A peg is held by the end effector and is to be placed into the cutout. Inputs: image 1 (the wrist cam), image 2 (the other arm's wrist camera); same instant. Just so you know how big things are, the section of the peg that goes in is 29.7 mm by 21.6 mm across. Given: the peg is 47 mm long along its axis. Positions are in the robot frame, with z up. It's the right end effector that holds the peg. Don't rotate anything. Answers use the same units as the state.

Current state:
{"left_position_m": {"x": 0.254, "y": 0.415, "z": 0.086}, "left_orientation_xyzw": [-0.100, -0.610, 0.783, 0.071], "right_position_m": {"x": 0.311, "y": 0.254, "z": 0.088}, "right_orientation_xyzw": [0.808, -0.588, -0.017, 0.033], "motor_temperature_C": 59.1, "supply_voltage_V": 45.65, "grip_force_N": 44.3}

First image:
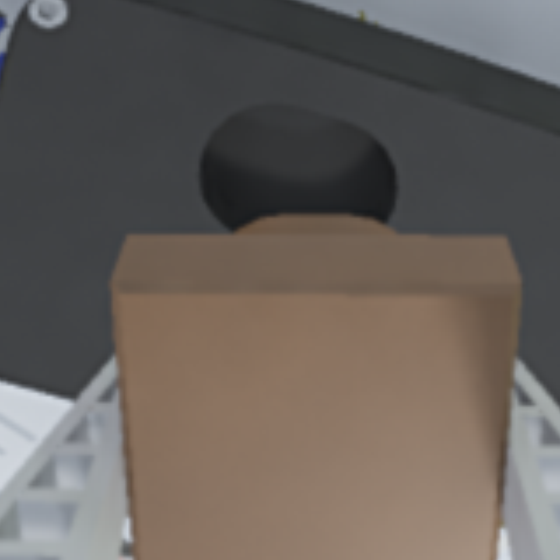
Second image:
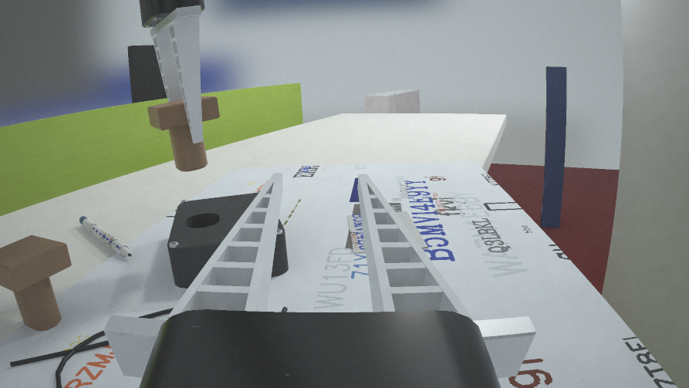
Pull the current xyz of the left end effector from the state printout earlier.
{"x": 0.254, "y": 0.415, "z": 0.086}
